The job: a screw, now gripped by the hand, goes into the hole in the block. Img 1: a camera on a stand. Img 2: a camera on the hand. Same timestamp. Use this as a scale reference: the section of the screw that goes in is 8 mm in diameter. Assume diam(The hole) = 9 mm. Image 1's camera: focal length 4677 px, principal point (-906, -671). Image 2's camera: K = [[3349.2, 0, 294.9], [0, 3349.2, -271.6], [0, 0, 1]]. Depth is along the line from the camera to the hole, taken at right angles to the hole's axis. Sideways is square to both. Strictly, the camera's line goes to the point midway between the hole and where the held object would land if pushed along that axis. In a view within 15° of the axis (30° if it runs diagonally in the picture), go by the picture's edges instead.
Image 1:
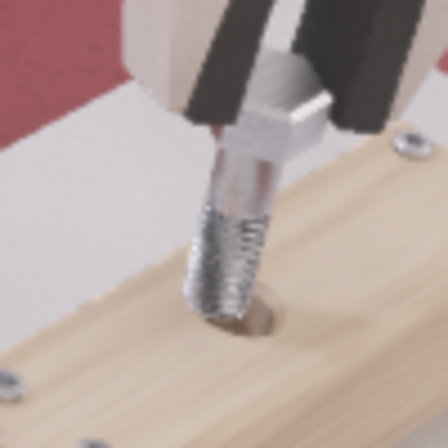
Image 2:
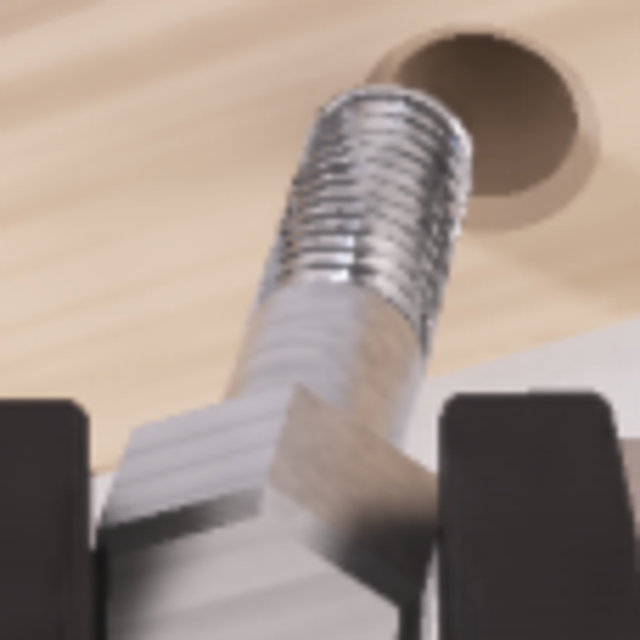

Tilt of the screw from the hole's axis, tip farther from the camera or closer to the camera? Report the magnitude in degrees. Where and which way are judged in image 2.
0.2° closer
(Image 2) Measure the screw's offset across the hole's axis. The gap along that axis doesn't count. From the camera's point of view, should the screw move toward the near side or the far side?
Toward the near side.
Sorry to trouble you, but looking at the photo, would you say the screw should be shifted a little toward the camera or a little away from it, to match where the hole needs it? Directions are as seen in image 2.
toward
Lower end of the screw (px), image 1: (214, 298)
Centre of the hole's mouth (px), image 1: (238, 304)
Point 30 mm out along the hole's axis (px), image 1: (294, 107)
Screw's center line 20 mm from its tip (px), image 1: (247, 168)
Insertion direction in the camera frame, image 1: [-0.09, 0.86, 0.50]
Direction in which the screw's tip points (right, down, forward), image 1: [-0.07, 0.86, 0.51]
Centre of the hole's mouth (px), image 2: (477, 130)
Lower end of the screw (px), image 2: (391, 152)
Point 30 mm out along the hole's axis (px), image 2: (386, 557)
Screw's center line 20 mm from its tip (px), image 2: (313, 422)
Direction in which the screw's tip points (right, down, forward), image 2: [0.18, -0.44, 0.88]
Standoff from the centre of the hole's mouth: 1.7 mm
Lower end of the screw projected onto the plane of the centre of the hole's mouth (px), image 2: (396, 131)
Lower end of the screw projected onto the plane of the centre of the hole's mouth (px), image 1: (211, 310)
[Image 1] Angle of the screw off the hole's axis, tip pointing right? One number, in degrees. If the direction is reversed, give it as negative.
0.9
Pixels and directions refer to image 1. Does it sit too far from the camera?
No.
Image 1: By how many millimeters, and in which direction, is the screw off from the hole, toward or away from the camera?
2.5 mm toward the camera
